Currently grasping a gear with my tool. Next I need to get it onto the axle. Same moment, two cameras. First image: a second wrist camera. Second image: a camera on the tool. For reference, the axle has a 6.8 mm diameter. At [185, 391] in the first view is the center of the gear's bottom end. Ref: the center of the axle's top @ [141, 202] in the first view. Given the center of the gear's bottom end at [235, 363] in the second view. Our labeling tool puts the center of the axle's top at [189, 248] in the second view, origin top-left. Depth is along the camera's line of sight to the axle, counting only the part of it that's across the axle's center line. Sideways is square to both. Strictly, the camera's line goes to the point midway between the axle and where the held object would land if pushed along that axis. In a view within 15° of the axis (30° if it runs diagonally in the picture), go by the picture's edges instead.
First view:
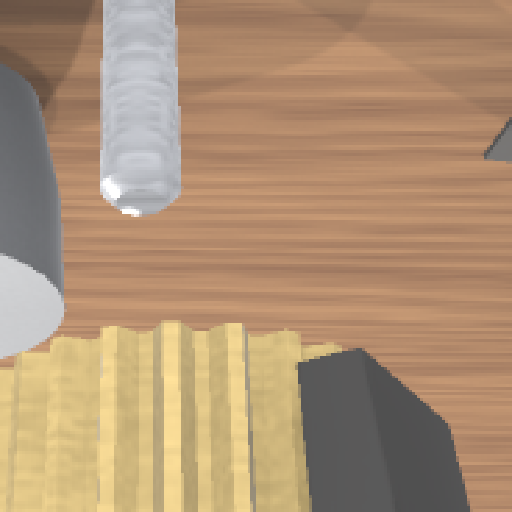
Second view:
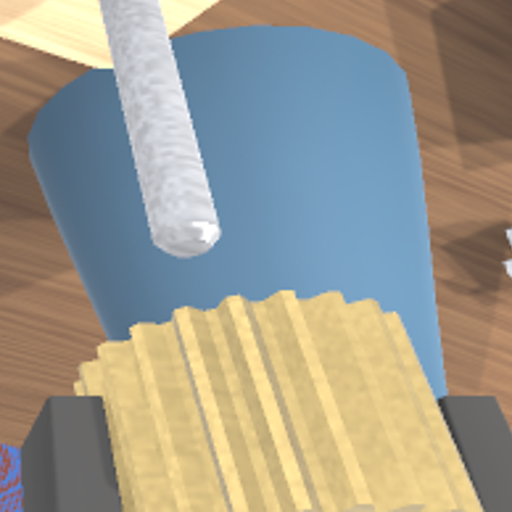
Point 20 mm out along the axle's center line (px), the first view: [143, 455]
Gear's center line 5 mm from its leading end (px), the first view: [186, 460]
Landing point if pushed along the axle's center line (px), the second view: [200, 224]
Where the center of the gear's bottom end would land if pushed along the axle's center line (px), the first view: [179, 229]
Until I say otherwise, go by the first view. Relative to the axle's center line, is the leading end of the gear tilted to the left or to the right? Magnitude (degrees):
Right, 0.7°
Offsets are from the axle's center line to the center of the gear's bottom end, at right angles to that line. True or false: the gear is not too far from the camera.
False
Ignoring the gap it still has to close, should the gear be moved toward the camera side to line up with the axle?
Yes
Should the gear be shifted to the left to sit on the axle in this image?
Yes
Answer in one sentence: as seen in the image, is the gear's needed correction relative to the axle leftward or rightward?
Its needed correction is leftward.
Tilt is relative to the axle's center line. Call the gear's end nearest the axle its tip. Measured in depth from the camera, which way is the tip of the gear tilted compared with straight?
Toward the camera
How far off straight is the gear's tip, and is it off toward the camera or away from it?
4.0°, toward the camera
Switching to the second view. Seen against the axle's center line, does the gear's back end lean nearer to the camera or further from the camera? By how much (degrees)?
Nearer, 2.0°
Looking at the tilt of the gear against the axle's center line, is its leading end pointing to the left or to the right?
Left
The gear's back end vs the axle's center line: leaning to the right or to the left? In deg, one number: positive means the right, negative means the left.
3.6
